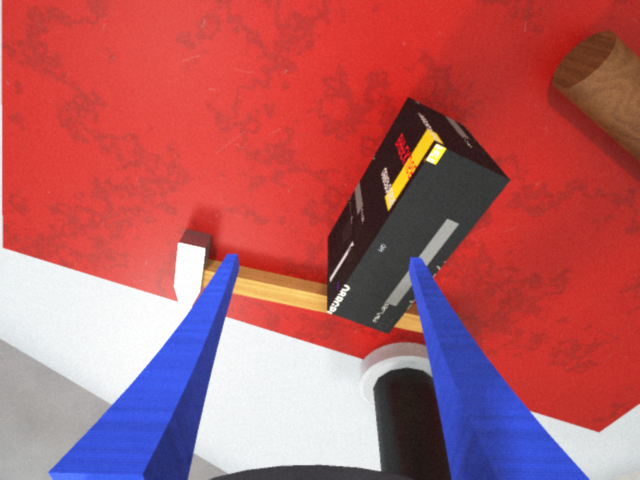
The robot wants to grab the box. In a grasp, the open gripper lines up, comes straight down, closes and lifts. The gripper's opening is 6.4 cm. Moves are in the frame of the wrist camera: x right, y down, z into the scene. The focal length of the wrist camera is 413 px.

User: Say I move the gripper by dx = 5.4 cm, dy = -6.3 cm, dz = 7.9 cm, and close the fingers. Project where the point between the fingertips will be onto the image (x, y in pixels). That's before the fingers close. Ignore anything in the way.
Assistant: (417, 144)

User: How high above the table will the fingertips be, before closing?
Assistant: 6.3 cm

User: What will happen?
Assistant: A finger hits the box on the way in.
